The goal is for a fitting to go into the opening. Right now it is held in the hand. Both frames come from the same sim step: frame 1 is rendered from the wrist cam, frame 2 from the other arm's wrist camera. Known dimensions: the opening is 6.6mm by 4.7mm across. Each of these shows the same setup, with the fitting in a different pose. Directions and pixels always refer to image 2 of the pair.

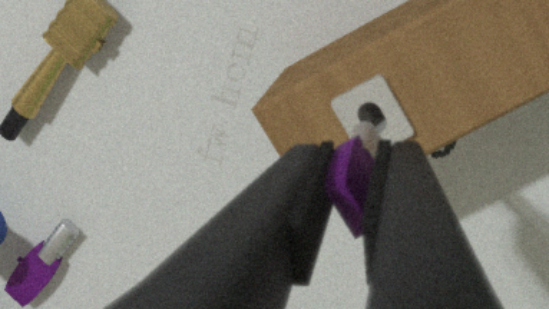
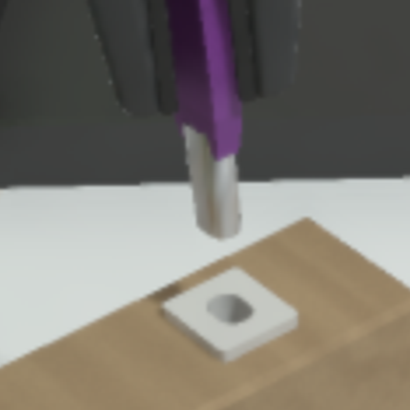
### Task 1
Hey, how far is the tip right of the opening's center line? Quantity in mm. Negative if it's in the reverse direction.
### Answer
0.0

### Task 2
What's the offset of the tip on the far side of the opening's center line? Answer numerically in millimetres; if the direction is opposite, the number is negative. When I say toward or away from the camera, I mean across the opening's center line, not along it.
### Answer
+0.1

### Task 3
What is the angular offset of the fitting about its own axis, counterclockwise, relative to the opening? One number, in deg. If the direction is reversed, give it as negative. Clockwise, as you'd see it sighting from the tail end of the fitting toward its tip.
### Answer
0

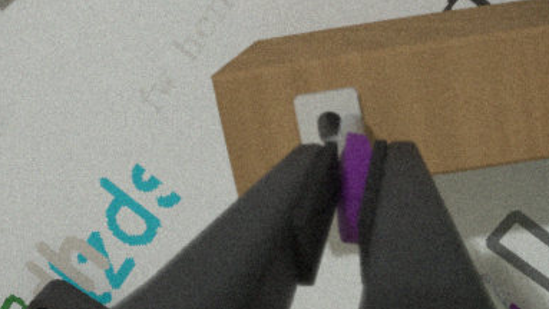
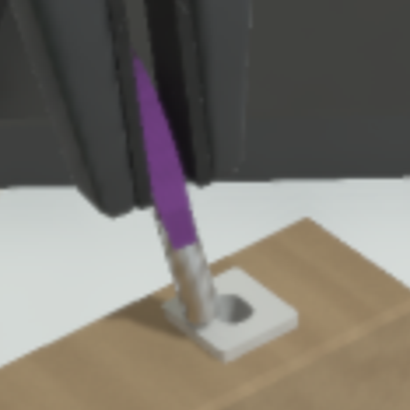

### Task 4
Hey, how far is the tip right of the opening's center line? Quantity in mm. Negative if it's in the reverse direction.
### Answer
-3.4

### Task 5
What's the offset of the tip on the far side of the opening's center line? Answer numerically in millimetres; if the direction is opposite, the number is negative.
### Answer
-1.8

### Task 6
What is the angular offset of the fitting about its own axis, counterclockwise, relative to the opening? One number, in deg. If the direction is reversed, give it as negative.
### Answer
-19
